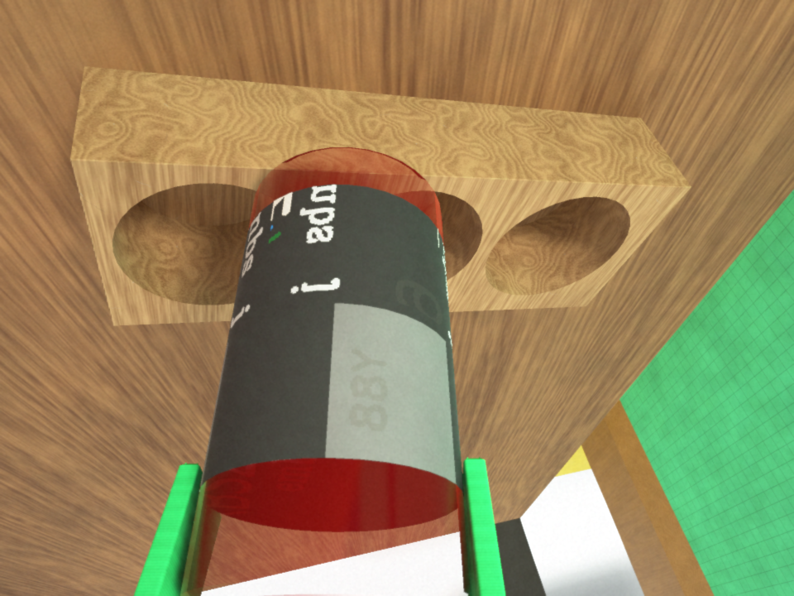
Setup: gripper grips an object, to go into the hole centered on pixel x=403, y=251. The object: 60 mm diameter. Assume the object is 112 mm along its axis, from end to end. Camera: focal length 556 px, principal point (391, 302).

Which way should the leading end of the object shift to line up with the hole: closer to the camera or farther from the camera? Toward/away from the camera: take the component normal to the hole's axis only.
Farther
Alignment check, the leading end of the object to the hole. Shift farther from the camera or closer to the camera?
Farther
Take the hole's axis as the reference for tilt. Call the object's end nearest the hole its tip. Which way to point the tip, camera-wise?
Toward the camera.
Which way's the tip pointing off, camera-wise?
Away from the camera.
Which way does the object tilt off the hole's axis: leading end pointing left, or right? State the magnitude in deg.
11.6° right
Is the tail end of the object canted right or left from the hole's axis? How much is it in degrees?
11.6° left
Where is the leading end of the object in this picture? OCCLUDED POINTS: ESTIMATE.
(348, 216)
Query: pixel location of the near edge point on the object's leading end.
(327, 149)
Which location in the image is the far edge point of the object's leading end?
(364, 269)
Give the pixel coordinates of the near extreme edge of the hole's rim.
(391, 195)
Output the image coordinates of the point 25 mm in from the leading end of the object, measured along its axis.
(345, 278)
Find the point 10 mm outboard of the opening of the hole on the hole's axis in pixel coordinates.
(409, 271)
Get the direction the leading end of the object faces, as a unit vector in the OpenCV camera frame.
[-0.01, -0.82, 0.57]
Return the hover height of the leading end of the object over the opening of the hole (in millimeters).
9.4
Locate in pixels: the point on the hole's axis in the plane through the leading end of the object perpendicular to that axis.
(409, 270)
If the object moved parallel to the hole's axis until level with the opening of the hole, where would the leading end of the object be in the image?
(343, 196)
